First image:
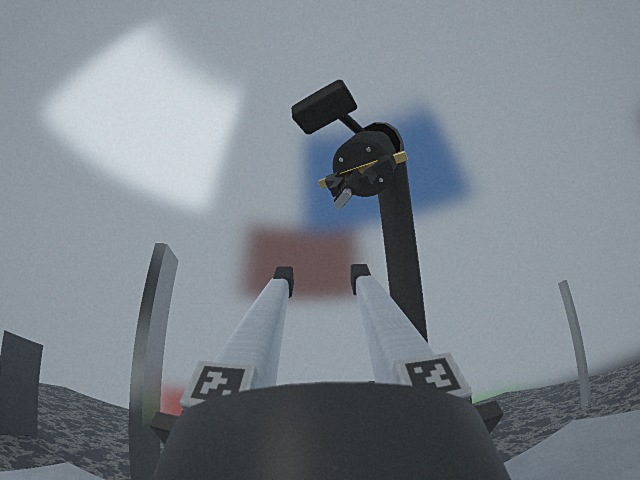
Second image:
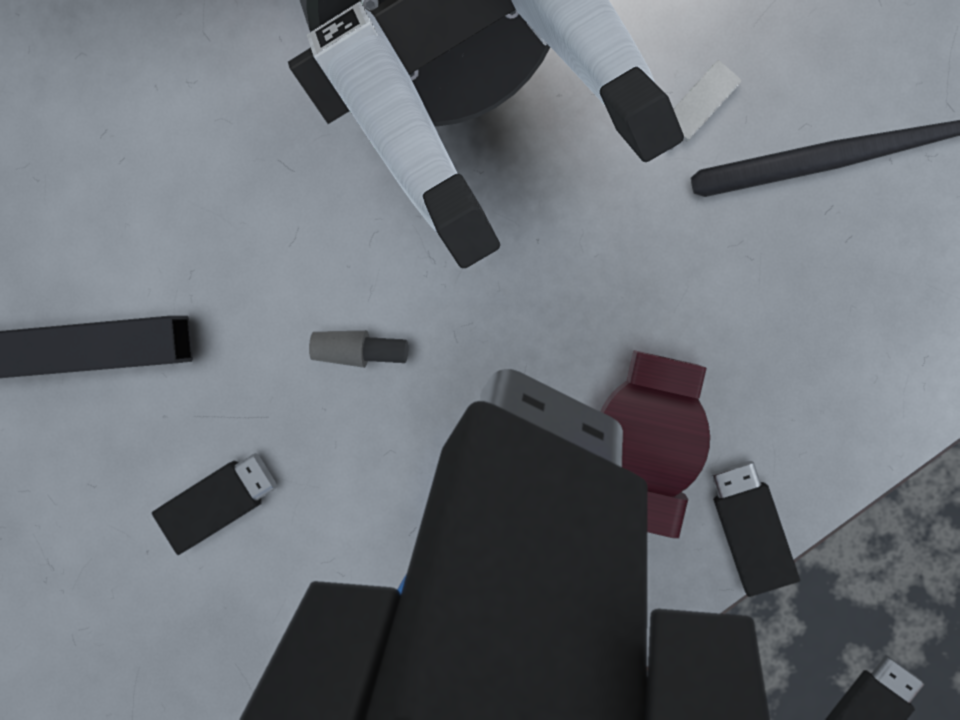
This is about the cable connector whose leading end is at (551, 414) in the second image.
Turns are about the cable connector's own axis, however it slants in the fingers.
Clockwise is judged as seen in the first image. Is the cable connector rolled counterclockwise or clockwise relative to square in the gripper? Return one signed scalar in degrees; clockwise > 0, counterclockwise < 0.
-31
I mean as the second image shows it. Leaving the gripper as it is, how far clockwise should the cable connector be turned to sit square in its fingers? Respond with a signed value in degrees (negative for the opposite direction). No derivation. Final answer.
-31
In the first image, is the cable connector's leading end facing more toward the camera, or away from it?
Toward
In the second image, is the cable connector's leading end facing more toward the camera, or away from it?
Away
